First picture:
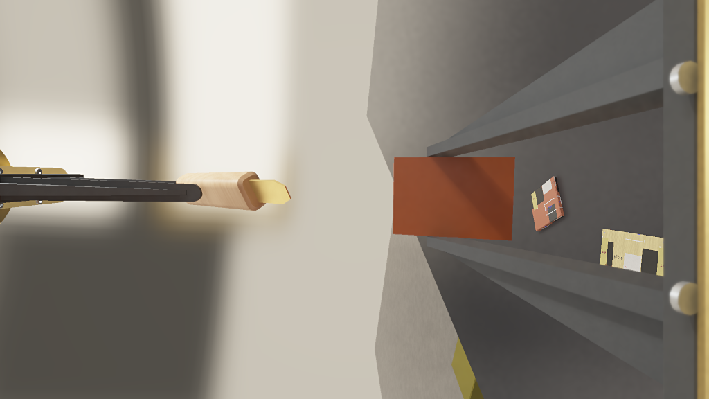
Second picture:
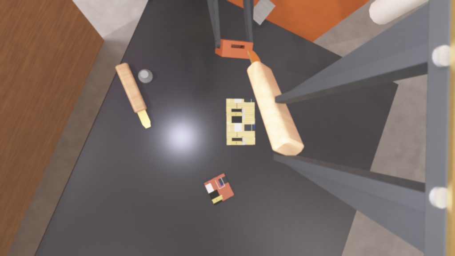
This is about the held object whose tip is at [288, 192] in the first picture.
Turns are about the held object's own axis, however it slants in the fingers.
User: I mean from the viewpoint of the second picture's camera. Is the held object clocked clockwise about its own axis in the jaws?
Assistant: yes
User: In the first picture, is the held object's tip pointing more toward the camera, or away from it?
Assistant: toward
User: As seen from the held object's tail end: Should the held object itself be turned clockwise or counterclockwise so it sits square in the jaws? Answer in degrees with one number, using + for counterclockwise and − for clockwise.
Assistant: +27
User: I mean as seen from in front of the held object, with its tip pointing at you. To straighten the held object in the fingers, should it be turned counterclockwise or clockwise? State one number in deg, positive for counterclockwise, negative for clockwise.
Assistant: -27
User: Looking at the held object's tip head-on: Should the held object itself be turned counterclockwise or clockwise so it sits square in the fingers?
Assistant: clockwise
